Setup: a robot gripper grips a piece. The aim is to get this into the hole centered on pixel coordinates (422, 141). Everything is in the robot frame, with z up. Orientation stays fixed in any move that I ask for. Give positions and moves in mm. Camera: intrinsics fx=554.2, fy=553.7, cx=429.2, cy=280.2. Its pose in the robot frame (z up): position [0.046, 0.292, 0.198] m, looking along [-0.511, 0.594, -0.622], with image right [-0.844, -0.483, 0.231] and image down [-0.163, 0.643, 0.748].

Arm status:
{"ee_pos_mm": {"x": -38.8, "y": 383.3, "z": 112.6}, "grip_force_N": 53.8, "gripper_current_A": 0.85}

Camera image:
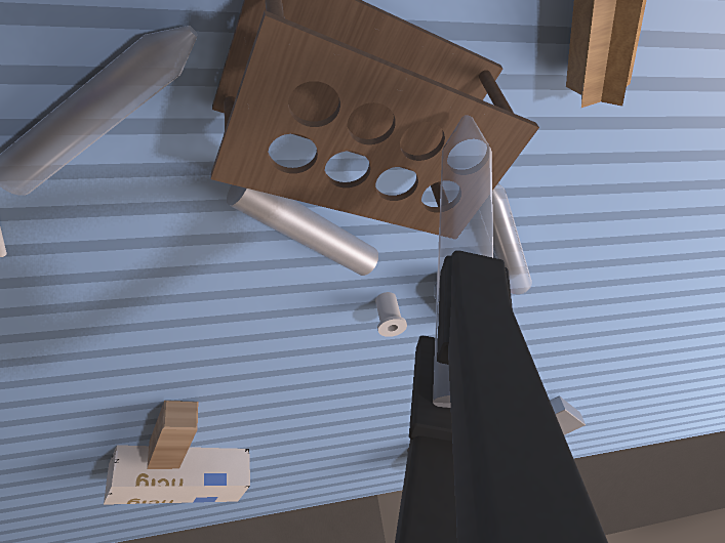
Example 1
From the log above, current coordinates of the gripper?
{"x": -38.8, "y": 383.3, "z": 112.6}
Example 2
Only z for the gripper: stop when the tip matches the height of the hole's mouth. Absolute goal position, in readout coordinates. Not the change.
{"x": -38.8, "y": 383.3, "z": 104.0}
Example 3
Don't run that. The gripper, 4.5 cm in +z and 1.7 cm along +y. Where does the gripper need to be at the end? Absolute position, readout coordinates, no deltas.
{"x": -38.8, "y": 400.3, "z": 157.6}
